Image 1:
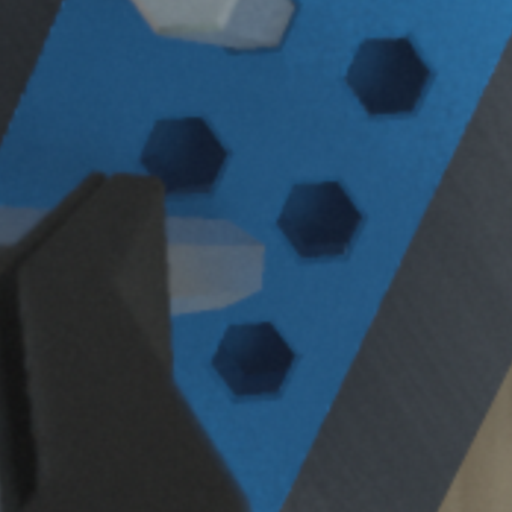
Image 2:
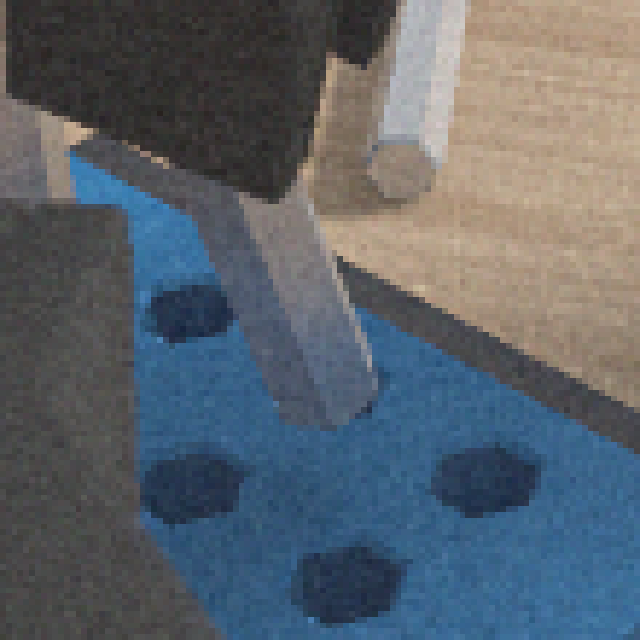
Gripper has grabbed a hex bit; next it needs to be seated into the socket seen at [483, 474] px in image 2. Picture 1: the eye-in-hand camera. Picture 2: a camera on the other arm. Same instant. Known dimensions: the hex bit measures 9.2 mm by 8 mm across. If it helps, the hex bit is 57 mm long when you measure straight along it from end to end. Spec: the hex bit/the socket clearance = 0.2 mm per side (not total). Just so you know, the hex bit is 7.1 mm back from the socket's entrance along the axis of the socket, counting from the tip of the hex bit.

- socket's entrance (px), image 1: x=252, y=360
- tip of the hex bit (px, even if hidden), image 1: x=228, y=264
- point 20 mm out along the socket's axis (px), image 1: x=231, y=407
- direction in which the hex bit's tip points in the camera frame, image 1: [0.13, -0.04, 0.99]
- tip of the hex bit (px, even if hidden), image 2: x=329, y=393
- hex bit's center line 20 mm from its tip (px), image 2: x=256, y=219
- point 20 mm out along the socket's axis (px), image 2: x=476, y=271
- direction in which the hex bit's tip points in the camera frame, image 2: [0.17, 0.63, 0.76]
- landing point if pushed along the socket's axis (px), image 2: x=334, y=461
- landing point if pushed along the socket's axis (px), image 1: x=235, y=254
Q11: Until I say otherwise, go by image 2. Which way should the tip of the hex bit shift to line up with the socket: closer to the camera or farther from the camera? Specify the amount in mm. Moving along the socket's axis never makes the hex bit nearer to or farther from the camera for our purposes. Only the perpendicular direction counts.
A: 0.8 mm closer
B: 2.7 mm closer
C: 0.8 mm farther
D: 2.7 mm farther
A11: B
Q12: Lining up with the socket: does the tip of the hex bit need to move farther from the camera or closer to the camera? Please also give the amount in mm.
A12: closer, 2.7 mm
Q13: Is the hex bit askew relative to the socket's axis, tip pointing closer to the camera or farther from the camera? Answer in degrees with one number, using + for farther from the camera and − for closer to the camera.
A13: +10
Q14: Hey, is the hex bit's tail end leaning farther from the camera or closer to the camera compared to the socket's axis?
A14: closer
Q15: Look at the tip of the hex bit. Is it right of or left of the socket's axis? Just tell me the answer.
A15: left
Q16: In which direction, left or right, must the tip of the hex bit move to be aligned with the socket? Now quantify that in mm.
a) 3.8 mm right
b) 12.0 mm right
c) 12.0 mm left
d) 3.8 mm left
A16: b
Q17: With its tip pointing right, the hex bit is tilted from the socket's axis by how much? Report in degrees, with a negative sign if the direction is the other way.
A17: +12
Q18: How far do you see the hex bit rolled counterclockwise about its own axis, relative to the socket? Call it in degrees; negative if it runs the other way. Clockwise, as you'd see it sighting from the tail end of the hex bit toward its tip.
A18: +22
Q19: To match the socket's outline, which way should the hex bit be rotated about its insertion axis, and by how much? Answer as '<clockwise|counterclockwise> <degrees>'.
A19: clockwise 22
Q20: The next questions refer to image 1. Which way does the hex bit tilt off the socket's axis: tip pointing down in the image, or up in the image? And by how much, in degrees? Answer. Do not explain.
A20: down, 8 degrees
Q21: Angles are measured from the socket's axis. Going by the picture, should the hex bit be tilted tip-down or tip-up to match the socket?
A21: tip-up
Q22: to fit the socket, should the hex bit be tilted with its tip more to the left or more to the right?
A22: left
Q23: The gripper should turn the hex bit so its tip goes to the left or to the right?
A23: So the tip goes to the left.
